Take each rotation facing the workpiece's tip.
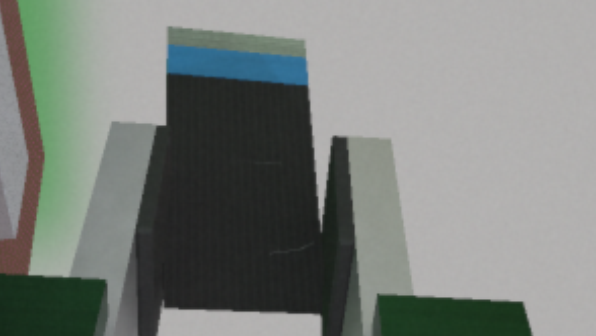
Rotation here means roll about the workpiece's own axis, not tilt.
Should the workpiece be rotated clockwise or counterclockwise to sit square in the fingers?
clockwise
